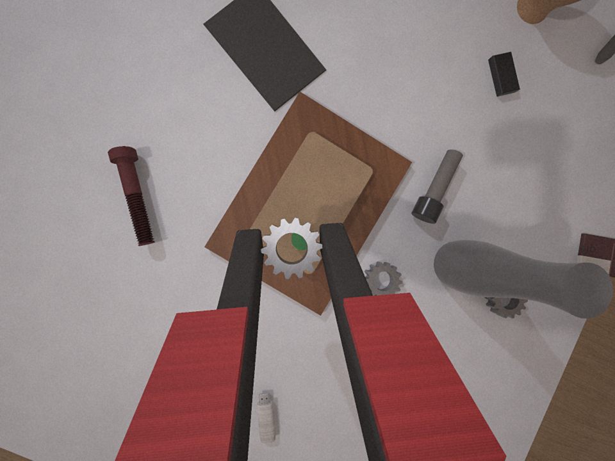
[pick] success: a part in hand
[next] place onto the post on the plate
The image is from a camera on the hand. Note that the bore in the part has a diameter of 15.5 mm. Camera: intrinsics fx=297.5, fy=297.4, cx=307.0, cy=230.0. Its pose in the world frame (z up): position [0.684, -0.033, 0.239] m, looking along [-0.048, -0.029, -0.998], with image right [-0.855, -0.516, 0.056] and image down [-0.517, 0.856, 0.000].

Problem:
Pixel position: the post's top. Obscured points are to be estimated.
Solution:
(302, 239)

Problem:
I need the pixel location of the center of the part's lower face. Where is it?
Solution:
(291, 246)

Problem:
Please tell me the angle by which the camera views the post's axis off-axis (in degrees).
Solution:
2.8 degrees

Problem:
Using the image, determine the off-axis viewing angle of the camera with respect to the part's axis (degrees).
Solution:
5.2 degrees

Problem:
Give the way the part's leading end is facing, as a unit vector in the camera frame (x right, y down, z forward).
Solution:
[-0.06, -0.04, 1.00]

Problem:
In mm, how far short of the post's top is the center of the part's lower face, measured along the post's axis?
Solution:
Can't tell exactly from nearly end-on: about 23 to 43 mm. A look from the side would help.

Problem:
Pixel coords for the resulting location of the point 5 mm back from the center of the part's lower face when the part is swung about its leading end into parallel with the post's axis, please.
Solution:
(291, 247)

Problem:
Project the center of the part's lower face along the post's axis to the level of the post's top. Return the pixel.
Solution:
(291, 243)

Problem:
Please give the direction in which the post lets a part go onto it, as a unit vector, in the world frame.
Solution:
[0.00, 0.00, -1.00]

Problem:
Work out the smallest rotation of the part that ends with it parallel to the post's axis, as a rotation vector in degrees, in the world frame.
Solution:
[2, 1, 0]

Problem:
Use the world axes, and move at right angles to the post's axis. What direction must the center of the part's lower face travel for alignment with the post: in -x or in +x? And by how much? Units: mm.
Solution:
-x, 4.3 mm

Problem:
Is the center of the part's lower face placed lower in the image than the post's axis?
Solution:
yes

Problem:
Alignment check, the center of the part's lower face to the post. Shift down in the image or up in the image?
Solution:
up

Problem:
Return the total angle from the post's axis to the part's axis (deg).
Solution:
2.1 degrees
